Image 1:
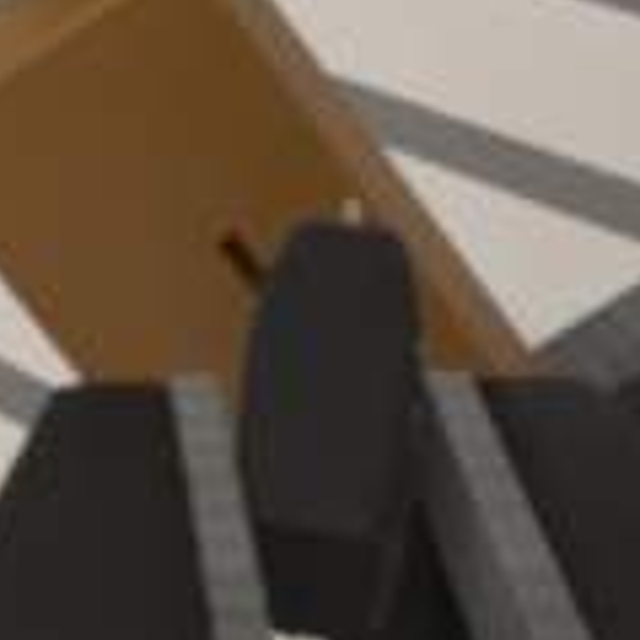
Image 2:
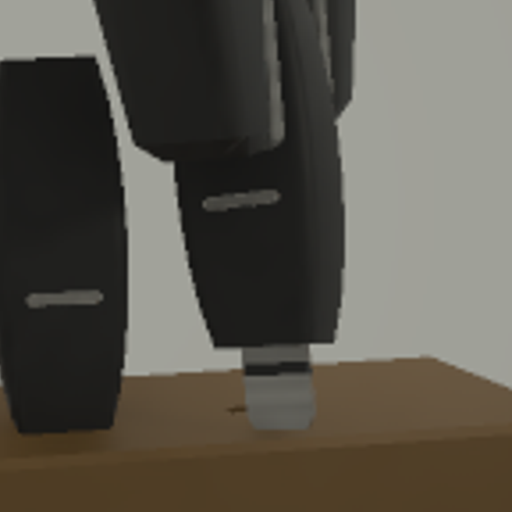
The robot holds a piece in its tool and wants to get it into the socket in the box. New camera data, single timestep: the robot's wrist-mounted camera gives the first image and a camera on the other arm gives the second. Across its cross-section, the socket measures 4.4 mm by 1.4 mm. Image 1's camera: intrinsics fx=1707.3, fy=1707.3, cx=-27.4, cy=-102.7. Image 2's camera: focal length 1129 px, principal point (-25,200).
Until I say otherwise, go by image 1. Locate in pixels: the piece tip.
(353,223)
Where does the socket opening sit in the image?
(247,266)
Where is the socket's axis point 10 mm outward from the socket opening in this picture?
(258,361)
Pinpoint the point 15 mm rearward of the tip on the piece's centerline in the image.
(331,394)
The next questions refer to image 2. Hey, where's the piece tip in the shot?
(282,429)
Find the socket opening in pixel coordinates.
(261,408)
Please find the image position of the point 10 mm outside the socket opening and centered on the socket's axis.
(255,252)
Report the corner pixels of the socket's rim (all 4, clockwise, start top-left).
(224,407), (291,403), (298,408), (231,412)
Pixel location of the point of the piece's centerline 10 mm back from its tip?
(266,257)
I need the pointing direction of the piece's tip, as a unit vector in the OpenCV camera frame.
[0.05, 0.99, -0.15]
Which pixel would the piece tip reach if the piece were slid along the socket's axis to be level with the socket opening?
(282,434)
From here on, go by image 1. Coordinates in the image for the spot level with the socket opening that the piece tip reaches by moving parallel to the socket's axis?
(352,220)
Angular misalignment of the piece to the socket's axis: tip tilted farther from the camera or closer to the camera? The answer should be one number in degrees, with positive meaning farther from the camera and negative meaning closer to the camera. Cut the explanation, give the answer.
-5
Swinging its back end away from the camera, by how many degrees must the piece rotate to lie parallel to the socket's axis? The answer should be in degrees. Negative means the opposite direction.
-5
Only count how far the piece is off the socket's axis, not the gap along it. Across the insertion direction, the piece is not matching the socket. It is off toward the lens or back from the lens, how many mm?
Toward the lens, 1.9 mm.
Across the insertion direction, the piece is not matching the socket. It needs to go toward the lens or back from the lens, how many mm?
Back from the lens, 1.9 mm.
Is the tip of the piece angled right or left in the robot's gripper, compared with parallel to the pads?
right
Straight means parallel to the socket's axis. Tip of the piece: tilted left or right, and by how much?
Right by 11°
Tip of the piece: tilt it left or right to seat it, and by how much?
Left by 11°
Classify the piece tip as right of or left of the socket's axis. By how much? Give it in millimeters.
6.2 mm right
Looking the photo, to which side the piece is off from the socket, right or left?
Right
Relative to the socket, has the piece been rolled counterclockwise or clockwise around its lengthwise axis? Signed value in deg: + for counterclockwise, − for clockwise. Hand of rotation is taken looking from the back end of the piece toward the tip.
-36
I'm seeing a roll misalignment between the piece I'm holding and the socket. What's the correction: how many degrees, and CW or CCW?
36° CCW
